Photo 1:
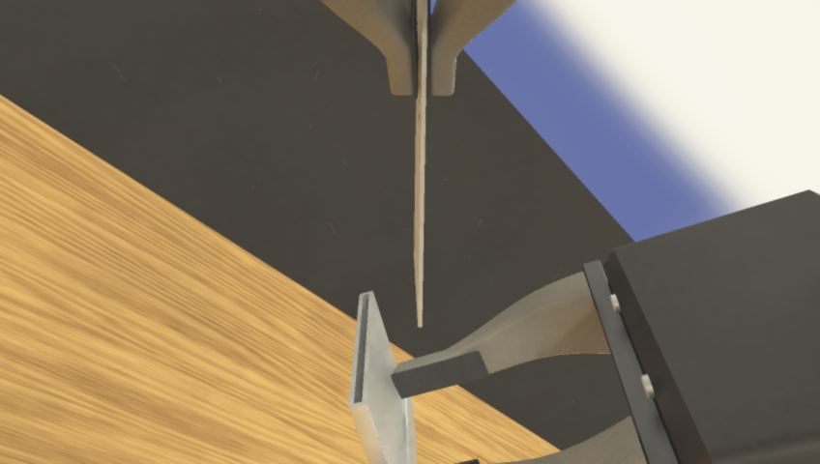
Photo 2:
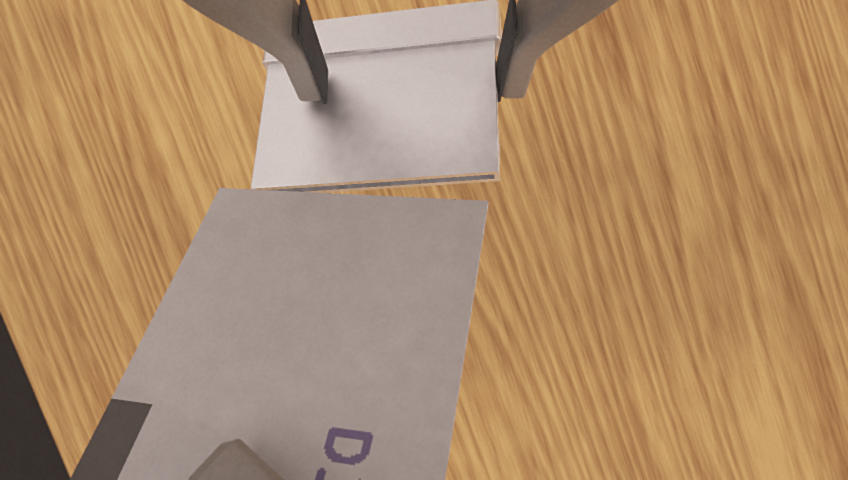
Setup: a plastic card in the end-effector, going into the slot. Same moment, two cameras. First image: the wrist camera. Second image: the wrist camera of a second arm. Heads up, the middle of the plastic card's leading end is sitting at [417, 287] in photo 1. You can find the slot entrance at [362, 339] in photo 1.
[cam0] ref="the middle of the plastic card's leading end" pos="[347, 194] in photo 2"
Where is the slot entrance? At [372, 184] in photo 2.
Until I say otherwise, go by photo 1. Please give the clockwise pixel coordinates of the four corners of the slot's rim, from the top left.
[363, 295], [369, 293], [362, 400], [353, 402]
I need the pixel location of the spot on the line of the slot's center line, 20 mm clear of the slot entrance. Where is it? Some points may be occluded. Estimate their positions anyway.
[341, 276]
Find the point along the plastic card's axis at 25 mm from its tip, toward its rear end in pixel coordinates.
[418, 194]
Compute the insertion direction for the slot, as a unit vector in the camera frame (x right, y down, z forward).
[0.25, 0.90, 0.35]
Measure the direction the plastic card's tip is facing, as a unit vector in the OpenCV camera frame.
[-0.01, 0.97, 0.24]
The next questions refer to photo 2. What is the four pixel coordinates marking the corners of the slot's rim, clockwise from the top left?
[258, 190], [492, 174], [493, 178], [262, 194]
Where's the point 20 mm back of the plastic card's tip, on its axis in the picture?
[317, 282]
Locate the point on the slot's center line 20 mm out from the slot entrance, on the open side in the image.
[368, 267]
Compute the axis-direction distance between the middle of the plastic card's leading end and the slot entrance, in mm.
11.8 mm
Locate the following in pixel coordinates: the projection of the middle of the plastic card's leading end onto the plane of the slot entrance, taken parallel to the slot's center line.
[351, 141]
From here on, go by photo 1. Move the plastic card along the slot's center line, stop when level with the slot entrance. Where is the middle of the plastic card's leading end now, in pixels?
[427, 324]
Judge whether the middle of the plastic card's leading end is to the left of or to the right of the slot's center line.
right
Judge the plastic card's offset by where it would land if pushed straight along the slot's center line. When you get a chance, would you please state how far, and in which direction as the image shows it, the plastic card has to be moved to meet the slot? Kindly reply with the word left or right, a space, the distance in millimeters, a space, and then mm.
left 18.3 mm
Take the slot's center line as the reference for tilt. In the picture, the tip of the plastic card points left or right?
left
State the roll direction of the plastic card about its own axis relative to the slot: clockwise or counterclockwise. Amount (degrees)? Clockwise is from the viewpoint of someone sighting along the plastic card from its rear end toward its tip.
clockwise, 0.7°
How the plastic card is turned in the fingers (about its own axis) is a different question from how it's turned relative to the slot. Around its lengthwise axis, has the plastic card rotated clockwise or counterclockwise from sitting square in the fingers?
counterclockwise
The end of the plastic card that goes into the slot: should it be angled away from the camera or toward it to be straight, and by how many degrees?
Away from the camera, 4.9°
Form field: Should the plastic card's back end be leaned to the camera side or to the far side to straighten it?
The back end should be leaned 4.9° to the camera side.
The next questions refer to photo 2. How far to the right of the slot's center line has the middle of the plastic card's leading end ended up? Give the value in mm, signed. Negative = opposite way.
-5.0
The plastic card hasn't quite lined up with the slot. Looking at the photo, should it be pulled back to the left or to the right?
It should be pulled back to the right.
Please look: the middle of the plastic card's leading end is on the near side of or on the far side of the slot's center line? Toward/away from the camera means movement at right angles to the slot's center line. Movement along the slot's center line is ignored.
near side
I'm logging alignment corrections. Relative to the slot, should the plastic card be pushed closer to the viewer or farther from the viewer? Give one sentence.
It should be pushed farther from the viewer.
